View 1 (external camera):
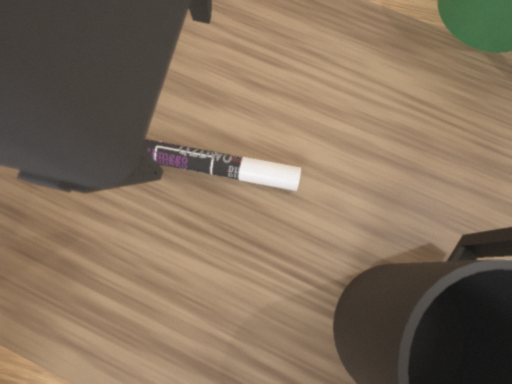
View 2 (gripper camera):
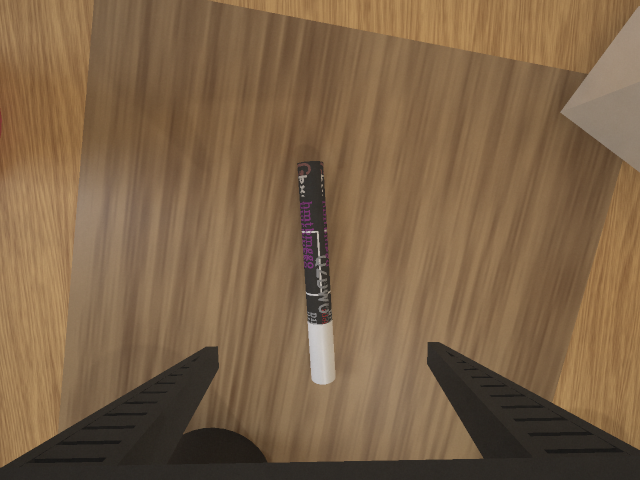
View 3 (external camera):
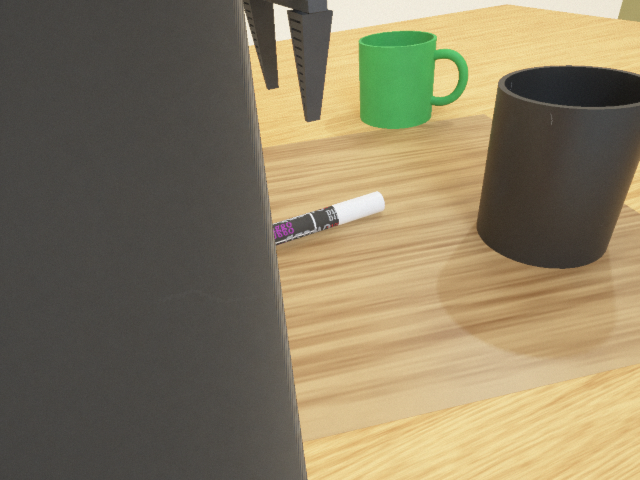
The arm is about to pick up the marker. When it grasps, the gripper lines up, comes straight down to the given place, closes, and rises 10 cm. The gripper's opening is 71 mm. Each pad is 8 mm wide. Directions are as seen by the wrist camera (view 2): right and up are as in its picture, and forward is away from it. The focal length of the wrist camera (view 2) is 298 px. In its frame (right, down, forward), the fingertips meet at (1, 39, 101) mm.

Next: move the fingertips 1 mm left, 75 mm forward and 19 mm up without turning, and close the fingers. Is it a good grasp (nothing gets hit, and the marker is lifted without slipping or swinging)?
No.

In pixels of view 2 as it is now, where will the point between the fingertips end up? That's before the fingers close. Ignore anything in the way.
(319, 274)
